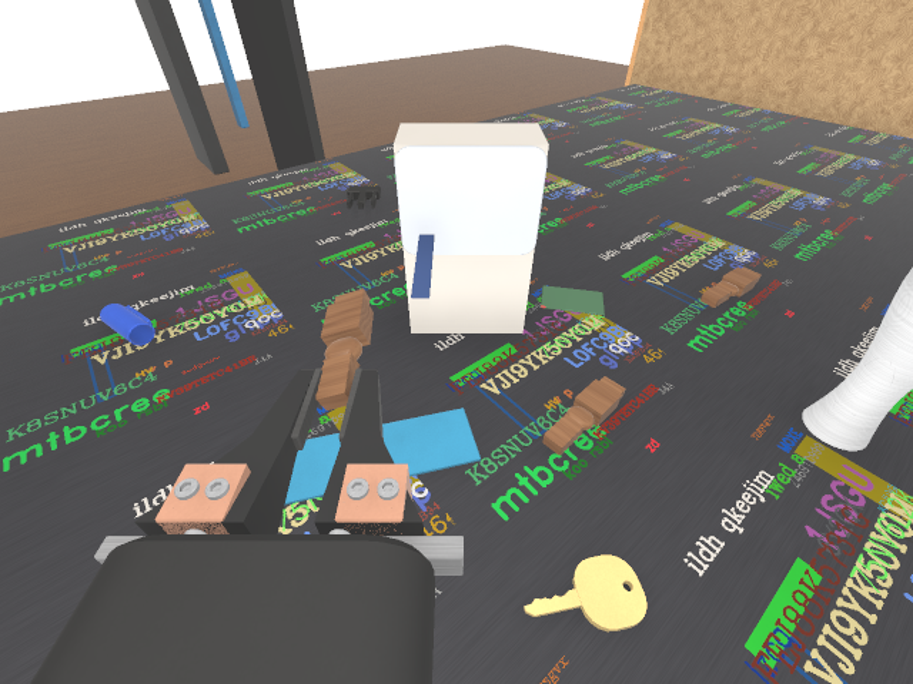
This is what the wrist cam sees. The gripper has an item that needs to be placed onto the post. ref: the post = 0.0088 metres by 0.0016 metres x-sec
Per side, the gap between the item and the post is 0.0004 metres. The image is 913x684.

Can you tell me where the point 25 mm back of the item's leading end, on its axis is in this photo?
[346, 335]
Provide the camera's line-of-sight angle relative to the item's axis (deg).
40
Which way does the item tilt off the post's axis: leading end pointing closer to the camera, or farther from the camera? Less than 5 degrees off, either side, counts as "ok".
ok
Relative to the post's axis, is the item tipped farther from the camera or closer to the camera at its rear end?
Farther
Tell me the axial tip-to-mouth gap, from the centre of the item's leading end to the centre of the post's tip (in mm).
0.7
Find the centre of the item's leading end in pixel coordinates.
[352, 297]
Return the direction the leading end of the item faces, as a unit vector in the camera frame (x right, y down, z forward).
[-0.06, -0.71, 0.71]
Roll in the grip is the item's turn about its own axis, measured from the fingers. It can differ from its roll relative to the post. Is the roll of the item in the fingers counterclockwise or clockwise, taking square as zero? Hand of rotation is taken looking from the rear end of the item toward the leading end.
Counterclockwise
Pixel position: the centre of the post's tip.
[420, 297]
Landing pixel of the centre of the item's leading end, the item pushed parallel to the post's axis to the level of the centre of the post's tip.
[353, 296]
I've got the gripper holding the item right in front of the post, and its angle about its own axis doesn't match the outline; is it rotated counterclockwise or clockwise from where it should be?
It's rotated 17° counterclockwise from where it should be.
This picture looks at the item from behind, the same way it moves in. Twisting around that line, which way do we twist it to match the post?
Clockwise.
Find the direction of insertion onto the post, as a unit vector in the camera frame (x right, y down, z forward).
[0.00, -0.67, 0.74]
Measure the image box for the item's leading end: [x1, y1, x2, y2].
[335, 287, 370, 307]
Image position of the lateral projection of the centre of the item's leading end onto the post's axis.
[420, 297]
